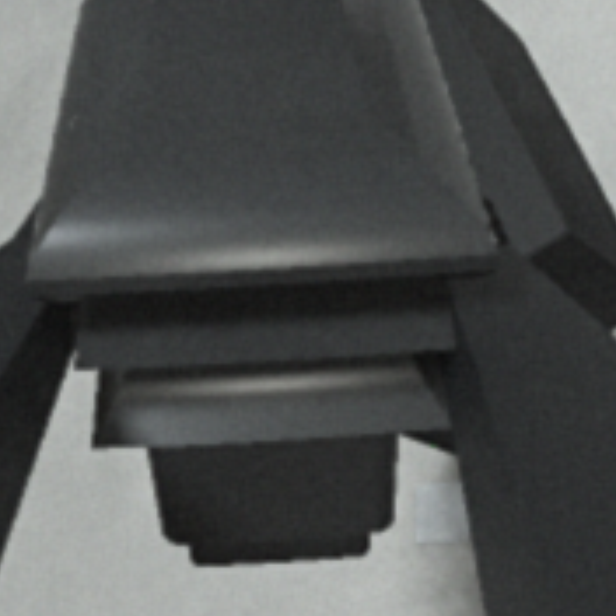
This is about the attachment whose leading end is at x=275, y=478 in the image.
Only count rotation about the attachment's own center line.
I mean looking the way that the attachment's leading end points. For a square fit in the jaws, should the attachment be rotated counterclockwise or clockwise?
clockwise

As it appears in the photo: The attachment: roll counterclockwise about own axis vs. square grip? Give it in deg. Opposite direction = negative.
+4.3

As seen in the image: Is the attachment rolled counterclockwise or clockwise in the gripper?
counterclockwise
